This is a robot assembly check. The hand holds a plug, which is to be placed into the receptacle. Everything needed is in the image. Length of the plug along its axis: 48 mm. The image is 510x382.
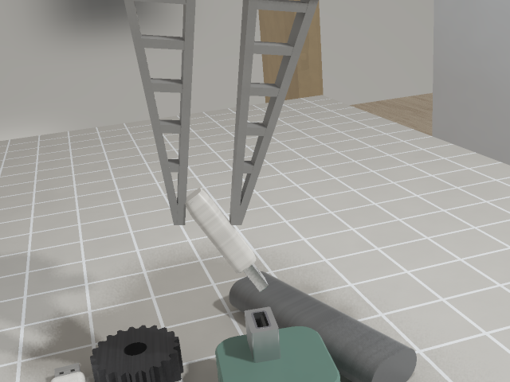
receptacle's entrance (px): (261, 319)
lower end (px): (262, 284)
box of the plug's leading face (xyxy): [256, 277, 268, 292]
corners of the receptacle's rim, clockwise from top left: (252, 313), (264, 311), (269, 325), (257, 327)
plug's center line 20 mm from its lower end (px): (234, 248)
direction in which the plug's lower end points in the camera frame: [0.59, 0.78, 0.20]
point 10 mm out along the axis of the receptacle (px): (259, 299)
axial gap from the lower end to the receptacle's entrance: 20.0 mm
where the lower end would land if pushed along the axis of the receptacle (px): (266, 326)
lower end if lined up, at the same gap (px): (257, 279)
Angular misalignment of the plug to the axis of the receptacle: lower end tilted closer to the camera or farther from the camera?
closer
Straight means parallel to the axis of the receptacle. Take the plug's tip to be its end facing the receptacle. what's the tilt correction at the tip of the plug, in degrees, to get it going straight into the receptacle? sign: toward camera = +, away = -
-6°
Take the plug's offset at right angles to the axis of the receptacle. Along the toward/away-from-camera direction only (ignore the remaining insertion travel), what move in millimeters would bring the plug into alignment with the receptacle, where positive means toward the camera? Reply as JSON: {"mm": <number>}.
{"mm": -5.7}
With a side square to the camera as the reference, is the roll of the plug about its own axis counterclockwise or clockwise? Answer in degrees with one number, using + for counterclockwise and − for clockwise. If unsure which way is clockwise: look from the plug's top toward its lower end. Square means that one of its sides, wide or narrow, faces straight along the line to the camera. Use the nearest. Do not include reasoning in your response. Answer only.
-5
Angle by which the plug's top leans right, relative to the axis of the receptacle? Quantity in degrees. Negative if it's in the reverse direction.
-31
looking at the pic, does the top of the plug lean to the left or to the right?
left
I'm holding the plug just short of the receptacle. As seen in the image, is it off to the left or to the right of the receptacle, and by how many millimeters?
To the right, 2.0 mm
